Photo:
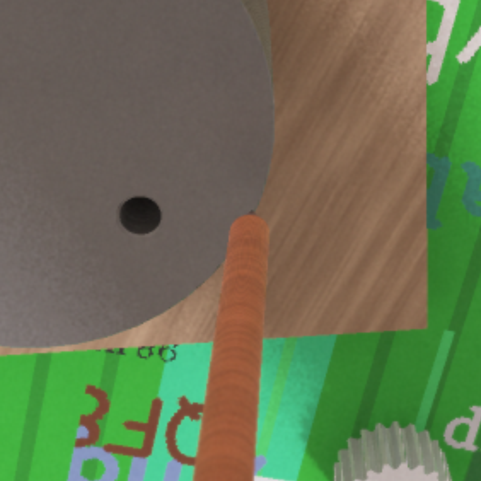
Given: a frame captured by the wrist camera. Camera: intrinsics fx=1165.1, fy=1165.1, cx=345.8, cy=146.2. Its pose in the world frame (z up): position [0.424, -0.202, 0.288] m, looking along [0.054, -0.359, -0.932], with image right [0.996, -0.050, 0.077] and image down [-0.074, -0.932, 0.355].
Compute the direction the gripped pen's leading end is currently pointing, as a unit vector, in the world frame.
[0.04, -0.05, -1.00]
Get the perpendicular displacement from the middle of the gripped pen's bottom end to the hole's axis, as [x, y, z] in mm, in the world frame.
[-22.1, -2.4, 0.0]
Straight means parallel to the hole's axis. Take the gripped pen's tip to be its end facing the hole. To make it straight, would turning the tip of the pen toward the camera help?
Yes
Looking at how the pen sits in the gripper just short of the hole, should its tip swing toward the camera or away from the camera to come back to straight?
Its tip should swing 2° toward the camera.
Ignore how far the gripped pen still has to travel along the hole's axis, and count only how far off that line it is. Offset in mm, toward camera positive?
6.6 mm
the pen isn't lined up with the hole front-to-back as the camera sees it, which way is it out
forward, toward the camera
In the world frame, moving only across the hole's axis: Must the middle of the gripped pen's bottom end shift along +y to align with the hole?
No
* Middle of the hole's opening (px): [140, 217]
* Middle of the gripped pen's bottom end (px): [251, 212]
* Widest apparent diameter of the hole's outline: 42 px
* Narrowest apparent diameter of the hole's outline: 38 px
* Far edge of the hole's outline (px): [138, 235]
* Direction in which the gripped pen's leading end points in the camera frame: [-0.04, -0.31, 0.95]
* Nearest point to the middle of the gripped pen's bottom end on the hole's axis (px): [136, 232]
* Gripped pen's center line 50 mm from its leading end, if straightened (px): [252, 347]
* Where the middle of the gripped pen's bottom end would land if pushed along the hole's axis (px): [251, 197]
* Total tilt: 4°
